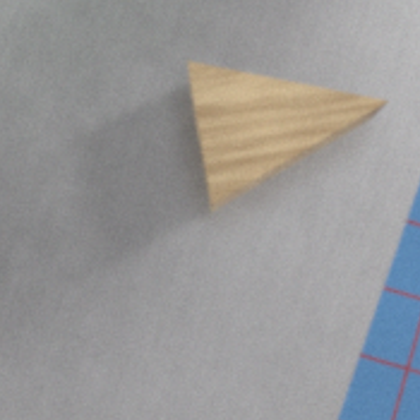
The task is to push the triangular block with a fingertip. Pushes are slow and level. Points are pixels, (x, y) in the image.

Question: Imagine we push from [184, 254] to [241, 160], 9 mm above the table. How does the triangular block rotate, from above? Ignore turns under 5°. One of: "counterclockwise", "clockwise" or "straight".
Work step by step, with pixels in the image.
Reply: In the image, it goes mostly up.
The center of mass is at [259, 130]. Projected to the push's height, it's at [258, 134].
The push's line passes through the center of mass.
Pushing up, through the center of mass, slides it with almost no turn.
Answer: straight
